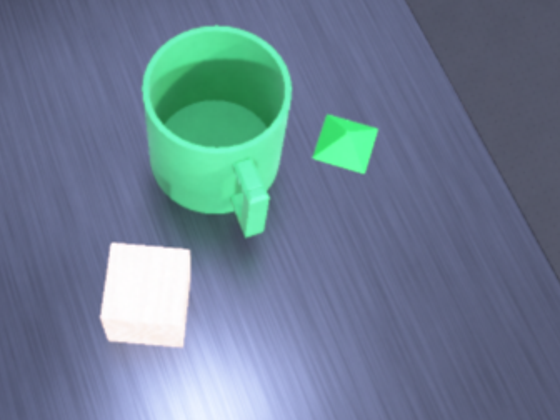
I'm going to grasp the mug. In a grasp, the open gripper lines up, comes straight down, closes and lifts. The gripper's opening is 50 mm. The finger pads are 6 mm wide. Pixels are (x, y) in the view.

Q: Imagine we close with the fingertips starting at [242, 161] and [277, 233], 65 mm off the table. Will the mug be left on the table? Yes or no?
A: Yes
